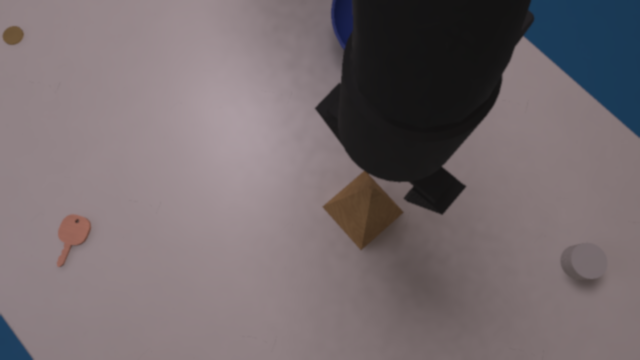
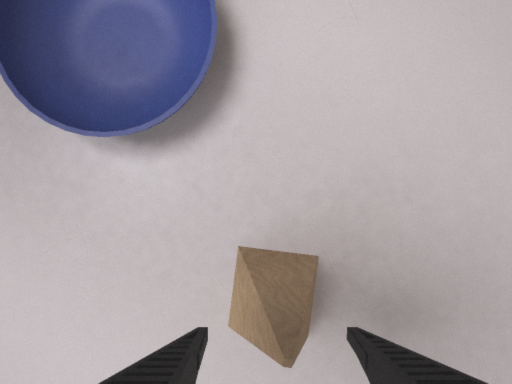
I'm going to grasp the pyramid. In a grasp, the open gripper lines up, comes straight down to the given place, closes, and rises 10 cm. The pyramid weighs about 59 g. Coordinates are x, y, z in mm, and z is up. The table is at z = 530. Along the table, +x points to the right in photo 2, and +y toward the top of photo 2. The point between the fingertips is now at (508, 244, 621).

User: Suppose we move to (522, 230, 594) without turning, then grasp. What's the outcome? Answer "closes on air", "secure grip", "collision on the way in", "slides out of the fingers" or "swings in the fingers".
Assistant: secure grip

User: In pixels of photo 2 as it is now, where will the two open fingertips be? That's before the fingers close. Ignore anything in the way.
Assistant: (245, 337) and (359, 337)

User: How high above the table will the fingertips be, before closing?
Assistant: 64 mm

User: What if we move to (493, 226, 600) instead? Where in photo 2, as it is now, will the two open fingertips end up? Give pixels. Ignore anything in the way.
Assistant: (183, 352) and (302, 352)

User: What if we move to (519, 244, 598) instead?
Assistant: (239, 311) and (355, 311)

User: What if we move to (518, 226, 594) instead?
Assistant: (236, 346) and (349, 346)

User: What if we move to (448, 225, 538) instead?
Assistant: (134, 307) and (218, 307)
